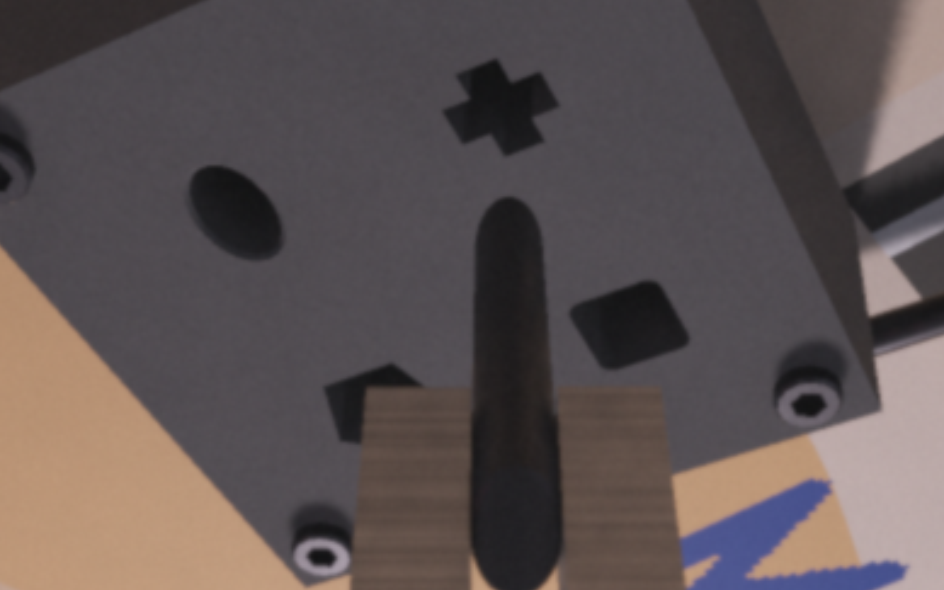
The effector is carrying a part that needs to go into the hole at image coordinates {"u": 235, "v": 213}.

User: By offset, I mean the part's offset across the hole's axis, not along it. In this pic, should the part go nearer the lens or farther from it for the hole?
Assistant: Farther

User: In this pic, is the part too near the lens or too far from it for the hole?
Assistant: Too near

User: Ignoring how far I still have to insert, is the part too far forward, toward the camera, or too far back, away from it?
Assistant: It's too far forward.

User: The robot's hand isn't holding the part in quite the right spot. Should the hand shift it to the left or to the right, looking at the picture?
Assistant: It should shift it to the left.

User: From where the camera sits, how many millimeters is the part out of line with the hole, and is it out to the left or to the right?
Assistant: 22.3 mm, to the right

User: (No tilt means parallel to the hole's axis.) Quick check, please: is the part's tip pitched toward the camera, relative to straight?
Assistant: No

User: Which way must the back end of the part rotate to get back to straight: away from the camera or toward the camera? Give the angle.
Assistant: Away from the camera, 19°

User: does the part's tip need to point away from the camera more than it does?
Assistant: no

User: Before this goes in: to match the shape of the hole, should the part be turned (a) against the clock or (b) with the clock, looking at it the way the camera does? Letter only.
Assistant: a
